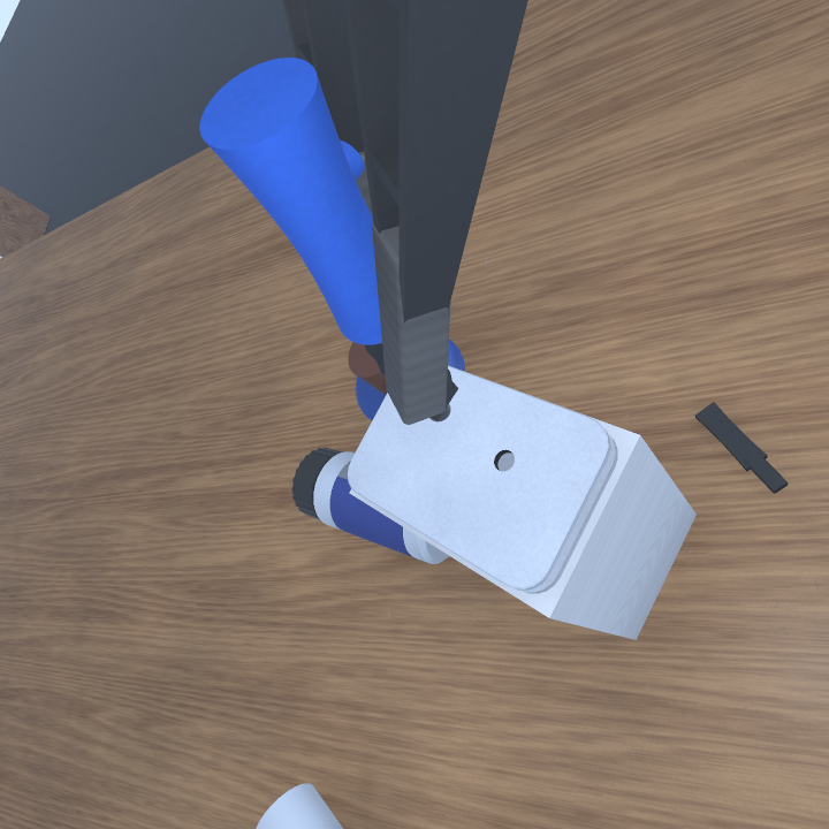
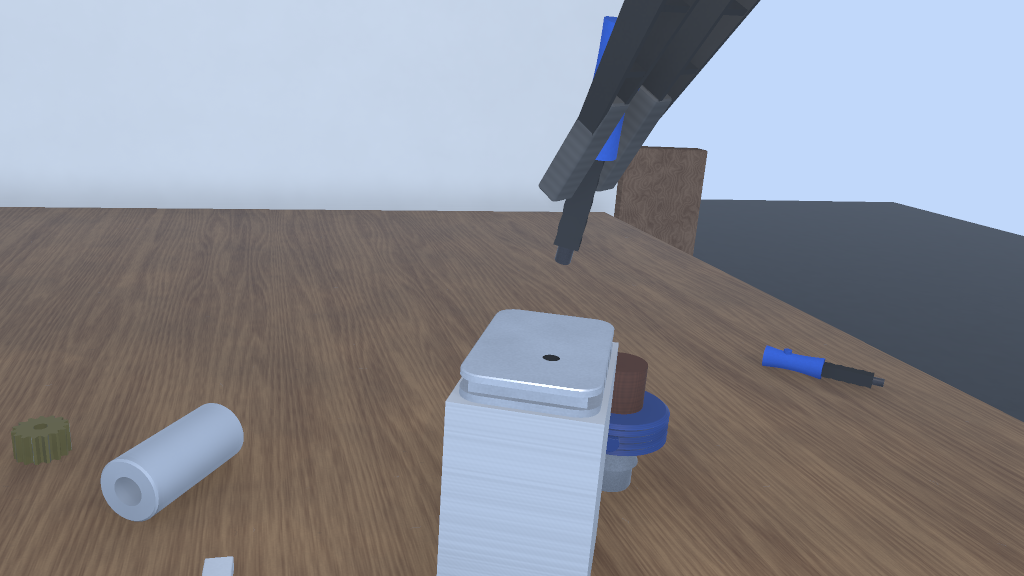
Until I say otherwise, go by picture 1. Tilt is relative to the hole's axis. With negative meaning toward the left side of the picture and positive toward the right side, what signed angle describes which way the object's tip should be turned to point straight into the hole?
+13.9°
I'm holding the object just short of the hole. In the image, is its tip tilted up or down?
Down
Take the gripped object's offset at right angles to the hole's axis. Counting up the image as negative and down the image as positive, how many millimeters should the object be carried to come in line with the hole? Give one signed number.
+1.0 mm
